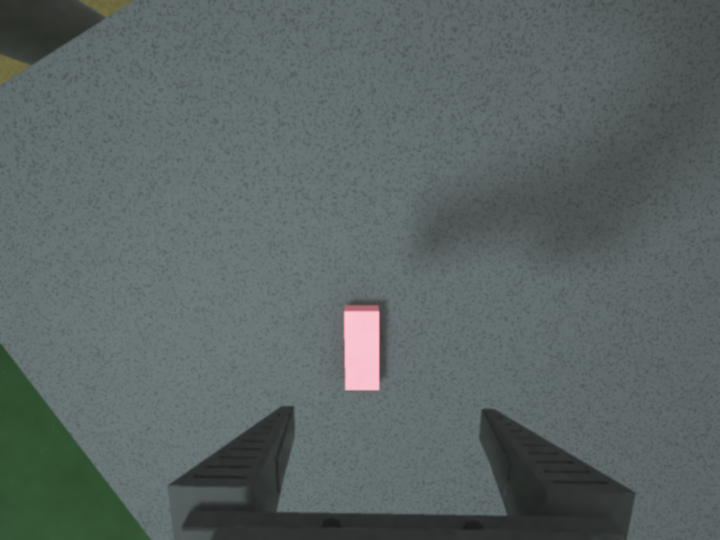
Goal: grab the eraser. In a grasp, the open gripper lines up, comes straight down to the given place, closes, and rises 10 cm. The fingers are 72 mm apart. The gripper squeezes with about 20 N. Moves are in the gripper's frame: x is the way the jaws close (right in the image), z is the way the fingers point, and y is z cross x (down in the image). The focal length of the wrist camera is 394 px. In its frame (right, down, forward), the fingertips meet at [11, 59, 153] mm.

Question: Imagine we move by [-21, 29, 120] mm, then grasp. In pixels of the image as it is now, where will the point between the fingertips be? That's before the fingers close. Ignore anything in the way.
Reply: [346, 356]

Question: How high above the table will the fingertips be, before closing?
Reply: 4 mm

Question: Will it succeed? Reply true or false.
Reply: true

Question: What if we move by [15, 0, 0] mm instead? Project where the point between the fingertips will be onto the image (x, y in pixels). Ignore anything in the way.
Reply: [426, 423]

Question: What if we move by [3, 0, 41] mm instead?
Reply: [387, 371]
